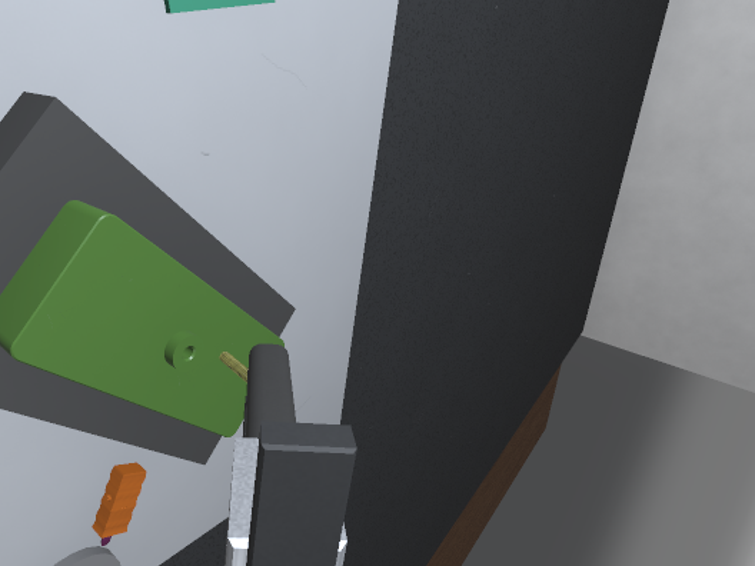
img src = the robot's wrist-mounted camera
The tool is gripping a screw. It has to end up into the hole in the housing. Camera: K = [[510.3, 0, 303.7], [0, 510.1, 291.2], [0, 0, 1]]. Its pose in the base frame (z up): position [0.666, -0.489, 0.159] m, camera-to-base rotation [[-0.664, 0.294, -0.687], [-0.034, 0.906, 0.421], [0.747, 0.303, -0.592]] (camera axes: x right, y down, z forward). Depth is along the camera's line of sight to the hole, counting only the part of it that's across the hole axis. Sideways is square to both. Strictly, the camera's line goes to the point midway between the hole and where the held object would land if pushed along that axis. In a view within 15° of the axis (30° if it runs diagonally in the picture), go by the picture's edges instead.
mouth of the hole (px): (188, 353)
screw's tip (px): (223, 355)
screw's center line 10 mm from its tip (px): (240, 370)
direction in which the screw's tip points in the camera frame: [-0.68, -0.42, 0.60]
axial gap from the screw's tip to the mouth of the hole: 9.2 mm
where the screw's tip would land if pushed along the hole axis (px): (207, 346)
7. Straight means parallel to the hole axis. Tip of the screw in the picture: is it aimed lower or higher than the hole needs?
higher
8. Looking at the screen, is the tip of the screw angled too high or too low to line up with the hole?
Too high
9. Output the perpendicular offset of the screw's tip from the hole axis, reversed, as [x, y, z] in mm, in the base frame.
[8.1, -0.5, 0.0]
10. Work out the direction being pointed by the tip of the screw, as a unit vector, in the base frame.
[-0.08, -0.10, -0.99]
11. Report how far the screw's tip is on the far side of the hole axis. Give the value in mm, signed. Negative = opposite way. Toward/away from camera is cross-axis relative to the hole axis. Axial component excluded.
6.0
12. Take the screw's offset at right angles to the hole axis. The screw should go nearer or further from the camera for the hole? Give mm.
Nearer, 6.0 mm.
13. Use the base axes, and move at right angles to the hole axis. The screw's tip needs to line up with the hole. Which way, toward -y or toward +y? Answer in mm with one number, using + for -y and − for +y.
0.5
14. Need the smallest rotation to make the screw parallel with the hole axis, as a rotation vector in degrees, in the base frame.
[6, -5, 0]
